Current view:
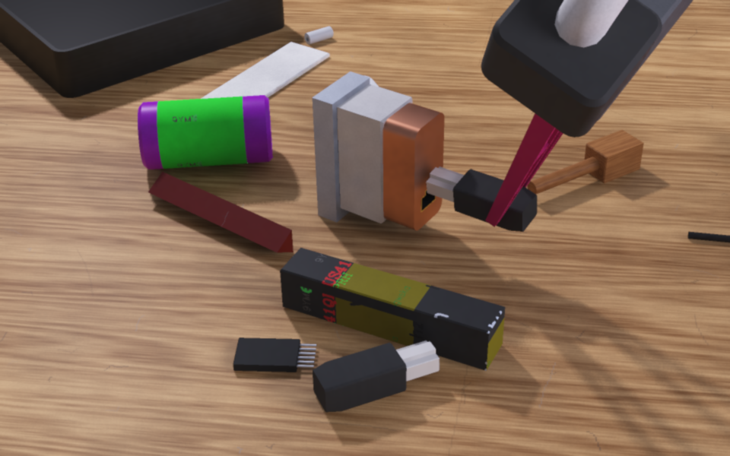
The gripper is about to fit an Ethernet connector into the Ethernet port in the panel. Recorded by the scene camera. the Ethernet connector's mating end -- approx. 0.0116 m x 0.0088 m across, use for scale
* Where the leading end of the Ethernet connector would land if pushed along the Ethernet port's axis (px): (428, 177)
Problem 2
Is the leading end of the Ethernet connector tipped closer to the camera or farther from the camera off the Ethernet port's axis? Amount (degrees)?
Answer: 0°
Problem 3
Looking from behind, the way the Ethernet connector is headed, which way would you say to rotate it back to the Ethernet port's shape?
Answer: Clockwise.
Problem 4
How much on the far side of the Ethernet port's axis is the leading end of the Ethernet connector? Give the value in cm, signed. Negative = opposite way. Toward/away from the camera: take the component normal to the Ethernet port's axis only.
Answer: -0.72
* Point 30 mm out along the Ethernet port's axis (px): (486, 219)
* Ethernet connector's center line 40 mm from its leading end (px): (512, 207)
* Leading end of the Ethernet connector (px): (433, 179)
